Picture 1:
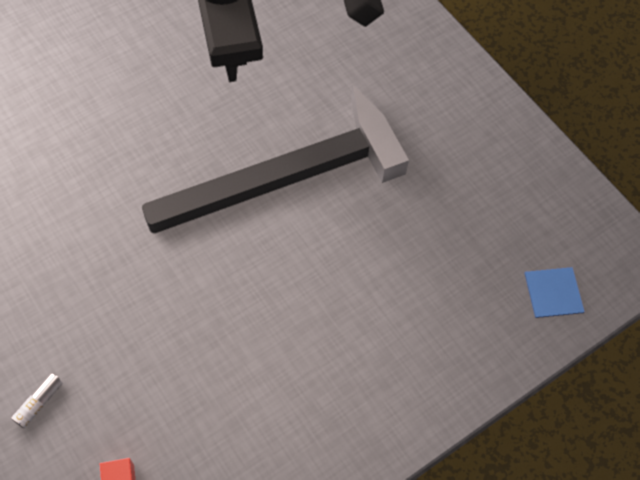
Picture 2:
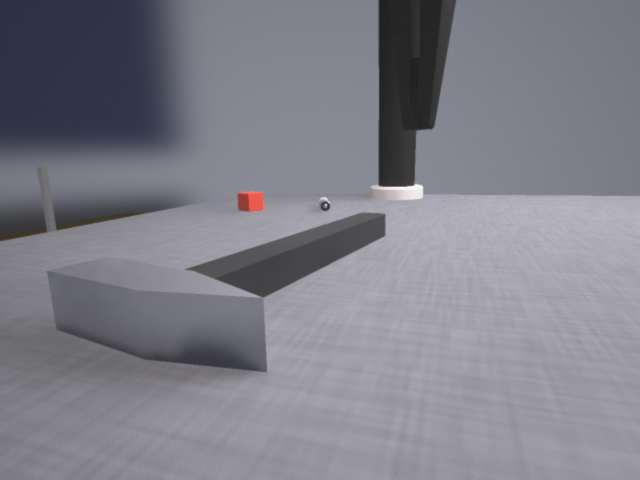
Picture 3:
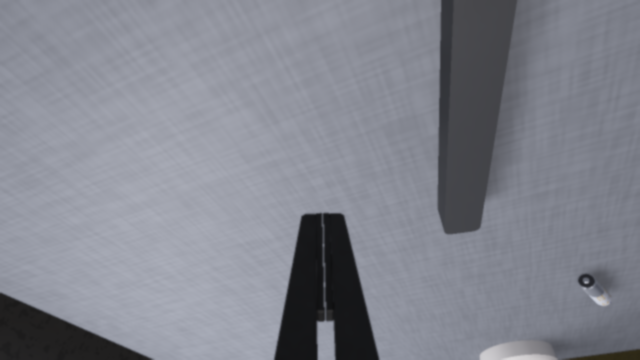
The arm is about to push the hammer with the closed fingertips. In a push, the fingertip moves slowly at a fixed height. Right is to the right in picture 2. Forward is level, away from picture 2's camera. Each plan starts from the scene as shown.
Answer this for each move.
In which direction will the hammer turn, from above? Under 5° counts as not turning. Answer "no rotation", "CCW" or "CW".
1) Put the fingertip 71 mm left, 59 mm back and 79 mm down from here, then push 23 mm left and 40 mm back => CW
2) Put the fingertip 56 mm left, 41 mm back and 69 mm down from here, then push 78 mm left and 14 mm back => CCW
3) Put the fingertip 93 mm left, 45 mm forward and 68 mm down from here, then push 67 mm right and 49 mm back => CW
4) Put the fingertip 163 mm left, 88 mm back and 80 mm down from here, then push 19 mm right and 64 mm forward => CW
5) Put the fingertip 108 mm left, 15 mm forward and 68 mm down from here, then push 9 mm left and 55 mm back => CW
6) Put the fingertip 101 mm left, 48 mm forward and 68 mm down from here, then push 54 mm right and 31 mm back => CW
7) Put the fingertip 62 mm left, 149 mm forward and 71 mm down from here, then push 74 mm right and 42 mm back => CW
